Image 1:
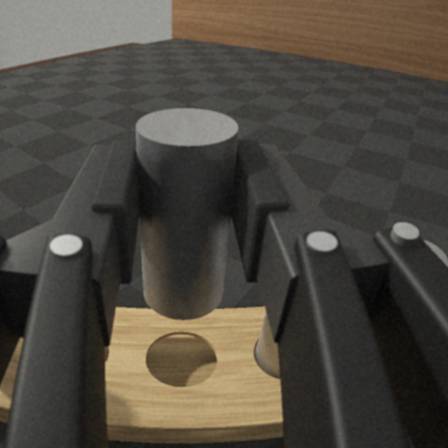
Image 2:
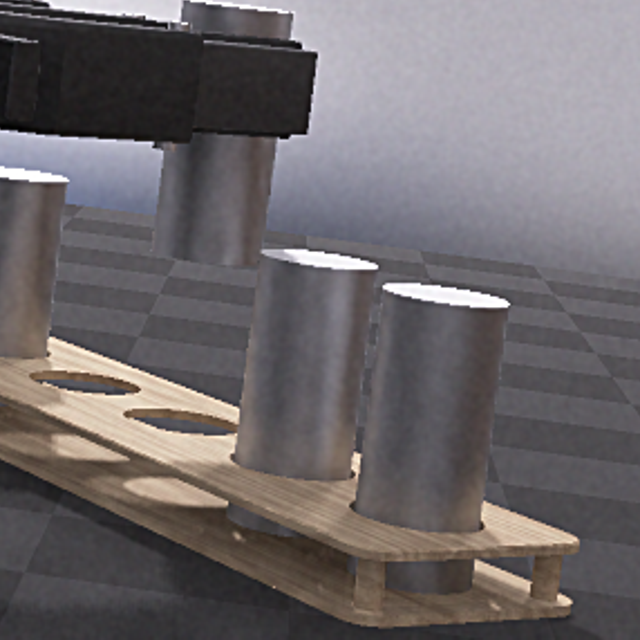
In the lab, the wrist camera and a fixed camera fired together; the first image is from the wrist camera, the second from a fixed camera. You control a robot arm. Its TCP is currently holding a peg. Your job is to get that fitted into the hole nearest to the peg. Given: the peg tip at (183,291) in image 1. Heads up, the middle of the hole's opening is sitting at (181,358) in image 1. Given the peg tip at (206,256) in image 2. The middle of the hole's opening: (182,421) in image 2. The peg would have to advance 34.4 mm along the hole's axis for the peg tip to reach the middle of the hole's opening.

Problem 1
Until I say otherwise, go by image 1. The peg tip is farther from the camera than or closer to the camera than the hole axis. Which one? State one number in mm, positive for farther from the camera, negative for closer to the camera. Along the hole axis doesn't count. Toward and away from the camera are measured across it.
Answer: 0.9
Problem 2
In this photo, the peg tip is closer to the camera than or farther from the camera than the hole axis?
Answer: Farther
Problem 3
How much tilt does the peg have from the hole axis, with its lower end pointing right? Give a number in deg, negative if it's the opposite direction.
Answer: 0
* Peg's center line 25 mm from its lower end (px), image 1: (185,223)
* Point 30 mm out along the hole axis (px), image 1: (183,303)
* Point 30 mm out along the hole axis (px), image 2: (200,277)
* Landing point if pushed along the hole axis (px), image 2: (185,421)
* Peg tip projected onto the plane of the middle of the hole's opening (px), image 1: (181,356)
